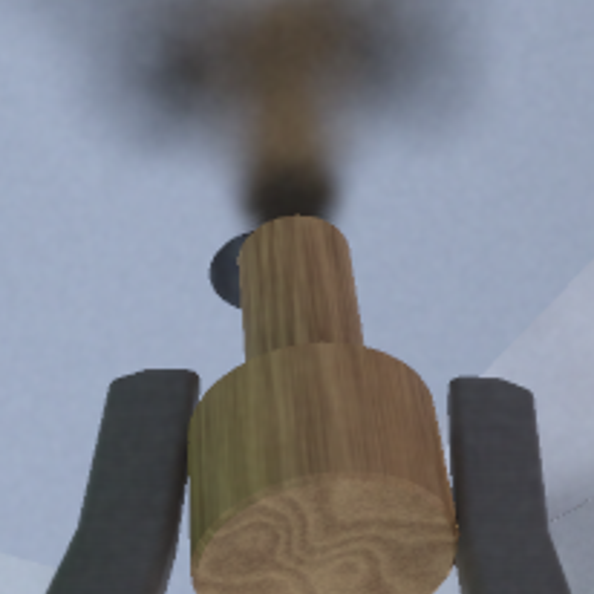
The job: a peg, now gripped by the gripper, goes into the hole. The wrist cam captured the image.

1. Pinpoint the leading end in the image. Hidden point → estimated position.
(293, 247)
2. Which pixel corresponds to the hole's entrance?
(266, 271)
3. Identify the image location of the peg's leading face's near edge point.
(291, 217)
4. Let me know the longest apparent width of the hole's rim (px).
114 px
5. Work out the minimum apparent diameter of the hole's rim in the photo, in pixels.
83 px
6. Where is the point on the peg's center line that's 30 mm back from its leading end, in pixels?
(319, 487)
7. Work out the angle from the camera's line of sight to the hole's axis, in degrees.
43°
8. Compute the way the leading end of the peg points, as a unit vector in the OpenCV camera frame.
[-0.20, -0.59, 0.78]
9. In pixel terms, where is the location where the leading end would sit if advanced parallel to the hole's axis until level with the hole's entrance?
(291, 228)
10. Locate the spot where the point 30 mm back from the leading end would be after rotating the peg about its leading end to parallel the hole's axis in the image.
(314, 487)
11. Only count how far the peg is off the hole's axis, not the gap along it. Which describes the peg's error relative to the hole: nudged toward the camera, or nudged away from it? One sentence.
It's nudged toward the camera.
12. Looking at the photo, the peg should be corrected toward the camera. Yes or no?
No
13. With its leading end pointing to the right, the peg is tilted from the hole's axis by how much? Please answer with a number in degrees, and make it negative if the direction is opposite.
-1
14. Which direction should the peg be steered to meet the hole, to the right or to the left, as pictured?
It should be steered to the left.
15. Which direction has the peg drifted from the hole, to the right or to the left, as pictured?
It has drifted to the right.
